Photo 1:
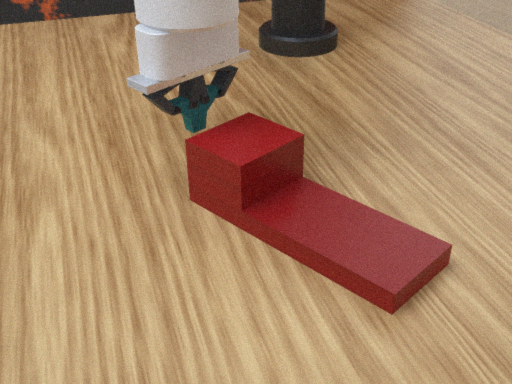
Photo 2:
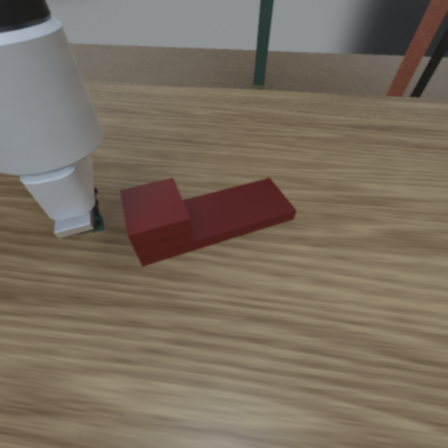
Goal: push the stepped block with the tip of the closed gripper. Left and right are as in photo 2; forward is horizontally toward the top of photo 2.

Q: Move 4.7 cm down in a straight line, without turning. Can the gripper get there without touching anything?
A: No
